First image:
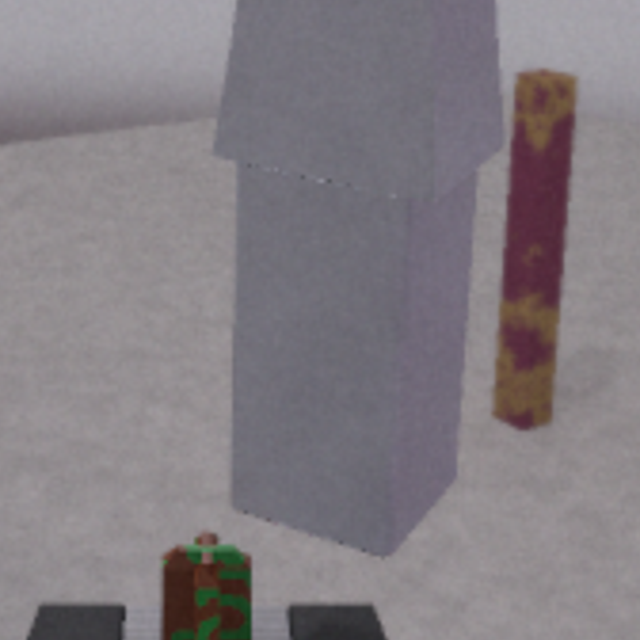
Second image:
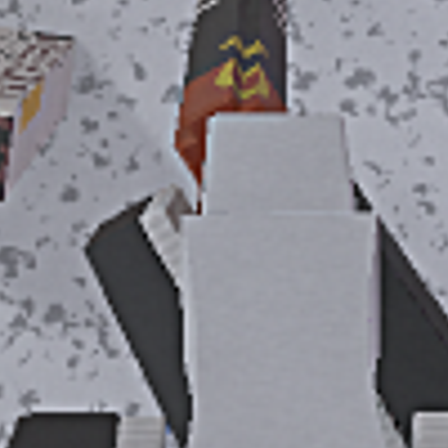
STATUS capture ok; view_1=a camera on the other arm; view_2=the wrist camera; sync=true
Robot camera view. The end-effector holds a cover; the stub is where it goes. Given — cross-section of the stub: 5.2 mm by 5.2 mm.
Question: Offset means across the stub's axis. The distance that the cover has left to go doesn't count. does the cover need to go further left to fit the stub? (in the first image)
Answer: yes

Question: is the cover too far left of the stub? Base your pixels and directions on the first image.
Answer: no

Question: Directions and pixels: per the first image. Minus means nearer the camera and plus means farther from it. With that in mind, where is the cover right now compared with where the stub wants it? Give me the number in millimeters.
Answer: +5.8 mm

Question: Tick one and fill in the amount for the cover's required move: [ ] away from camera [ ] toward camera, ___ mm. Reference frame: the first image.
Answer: Toward camera, 5.8 mm

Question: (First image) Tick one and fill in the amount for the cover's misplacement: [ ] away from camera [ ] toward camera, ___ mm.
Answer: Away from camera, 5.8 mm

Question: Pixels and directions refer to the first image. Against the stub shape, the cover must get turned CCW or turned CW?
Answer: CCW

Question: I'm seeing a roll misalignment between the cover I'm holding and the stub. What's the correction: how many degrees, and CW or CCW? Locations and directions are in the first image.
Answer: 30° CCW

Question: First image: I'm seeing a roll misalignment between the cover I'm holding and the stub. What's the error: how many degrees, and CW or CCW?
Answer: 30° CW
